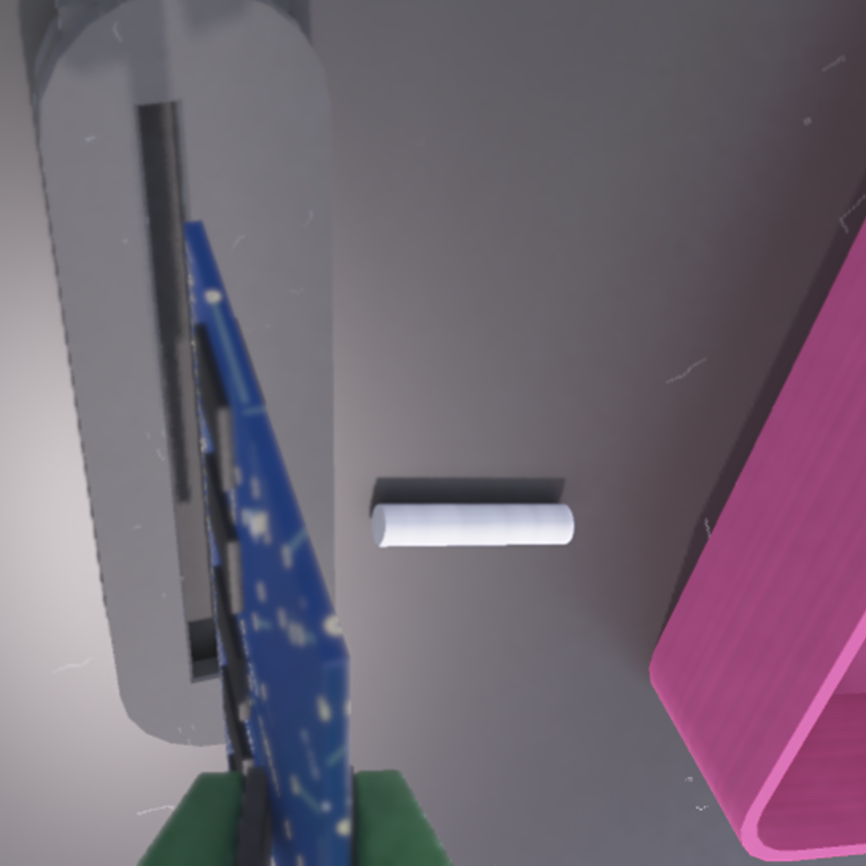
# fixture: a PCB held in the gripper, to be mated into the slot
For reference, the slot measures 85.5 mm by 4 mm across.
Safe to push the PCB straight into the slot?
Yes. It's lined up and straight, so push it straight in.
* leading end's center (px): (218, 561)
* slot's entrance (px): (187, 434)
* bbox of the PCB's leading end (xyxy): [184, 237, 242, 797]
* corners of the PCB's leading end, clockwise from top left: (184, 240), (202, 237), (242, 794), (229, 797)
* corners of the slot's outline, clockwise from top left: (138, 107), (178, 102), (222, 675), (193, 680)
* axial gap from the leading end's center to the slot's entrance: 21.0 mm
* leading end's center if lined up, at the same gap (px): (219, 561)
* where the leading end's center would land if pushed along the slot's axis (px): (186, 434)
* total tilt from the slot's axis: 0 degrees
